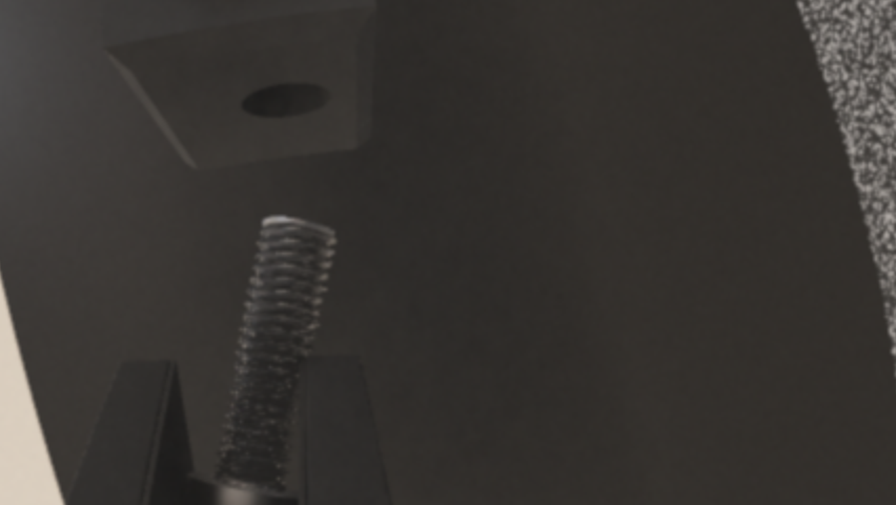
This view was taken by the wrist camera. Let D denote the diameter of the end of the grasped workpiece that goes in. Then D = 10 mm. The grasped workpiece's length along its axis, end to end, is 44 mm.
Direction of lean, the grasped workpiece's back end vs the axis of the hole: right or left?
Left
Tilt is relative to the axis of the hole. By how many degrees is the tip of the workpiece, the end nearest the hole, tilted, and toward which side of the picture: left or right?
18° to the right
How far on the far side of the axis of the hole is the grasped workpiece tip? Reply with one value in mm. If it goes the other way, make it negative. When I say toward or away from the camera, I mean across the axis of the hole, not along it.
4.1
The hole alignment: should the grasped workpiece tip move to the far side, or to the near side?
Near side
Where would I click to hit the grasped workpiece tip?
(300, 227)
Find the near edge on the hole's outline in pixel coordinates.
(284, 83)
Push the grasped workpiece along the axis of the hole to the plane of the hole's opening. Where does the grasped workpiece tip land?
(287, 112)
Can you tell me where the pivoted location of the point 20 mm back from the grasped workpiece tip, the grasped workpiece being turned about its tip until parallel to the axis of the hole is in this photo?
(318, 380)
